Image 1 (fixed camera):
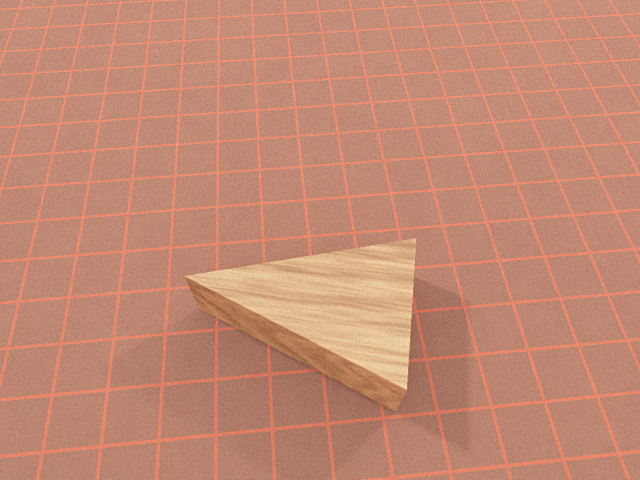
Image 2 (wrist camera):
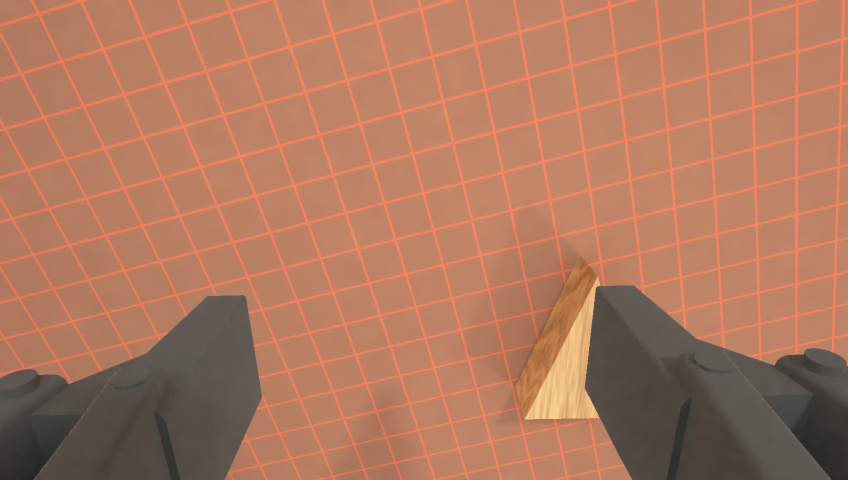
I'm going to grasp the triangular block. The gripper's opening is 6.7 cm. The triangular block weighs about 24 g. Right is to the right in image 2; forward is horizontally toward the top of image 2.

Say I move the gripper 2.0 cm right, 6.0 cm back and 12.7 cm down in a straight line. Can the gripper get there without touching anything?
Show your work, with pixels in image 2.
Path of the gripper's tip: [422, 344] to [461, 307]
Height above the table: 11.8 cm to -0.9 cm
After 11.7 cm, a finger hits the triangular block at [583, 363].
Answer: No.
